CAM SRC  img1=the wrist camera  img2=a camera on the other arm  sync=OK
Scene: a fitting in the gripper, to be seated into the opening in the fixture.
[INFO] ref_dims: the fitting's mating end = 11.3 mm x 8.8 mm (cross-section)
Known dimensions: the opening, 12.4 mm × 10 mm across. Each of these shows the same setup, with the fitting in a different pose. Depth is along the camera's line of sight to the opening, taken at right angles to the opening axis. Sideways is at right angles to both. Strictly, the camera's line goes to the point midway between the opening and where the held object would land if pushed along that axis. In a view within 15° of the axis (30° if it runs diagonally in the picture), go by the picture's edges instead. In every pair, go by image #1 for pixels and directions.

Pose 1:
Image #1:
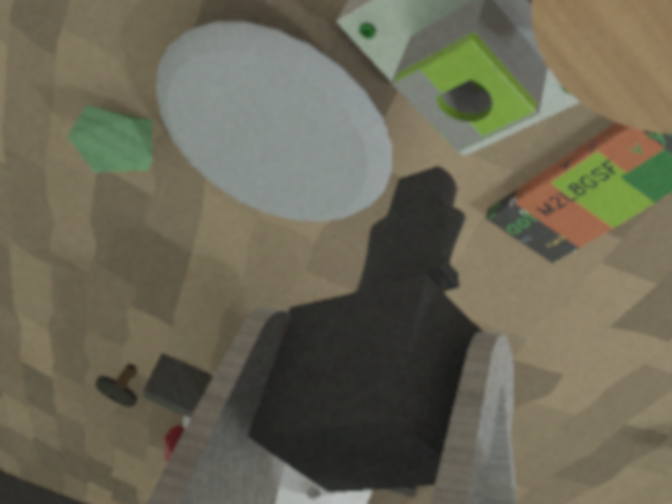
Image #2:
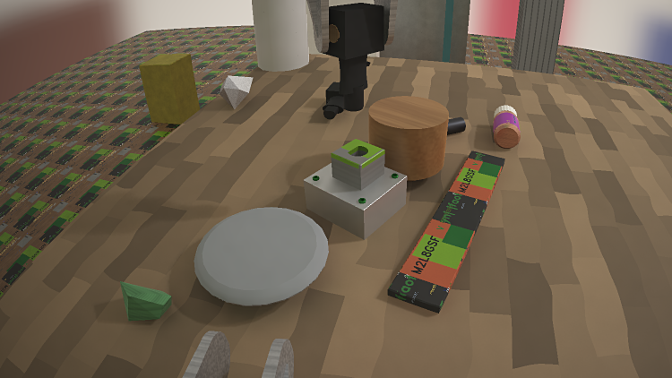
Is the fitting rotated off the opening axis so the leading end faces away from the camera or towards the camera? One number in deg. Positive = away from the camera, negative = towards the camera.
1

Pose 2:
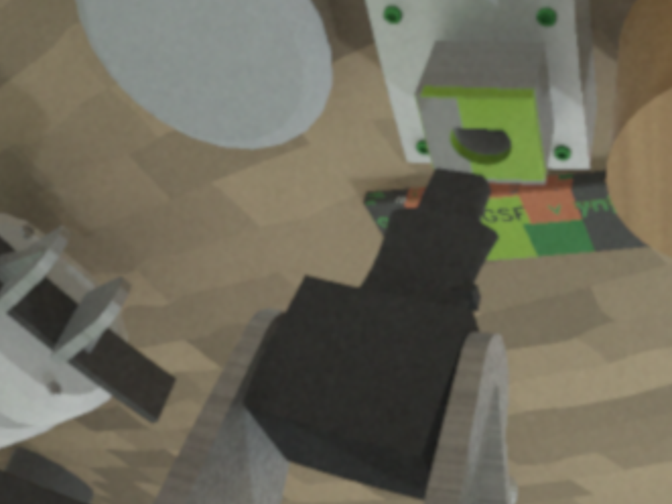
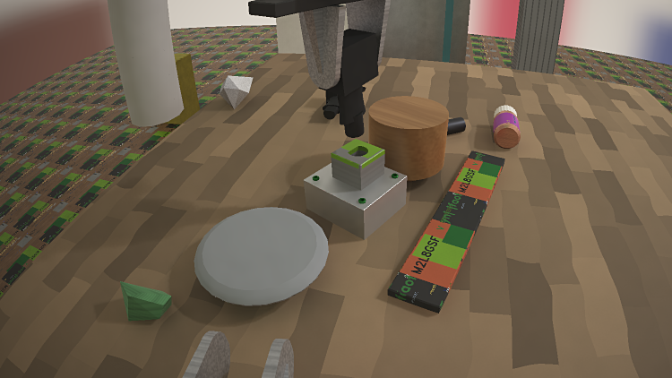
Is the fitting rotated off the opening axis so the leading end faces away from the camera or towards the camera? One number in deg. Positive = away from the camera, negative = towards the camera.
-3
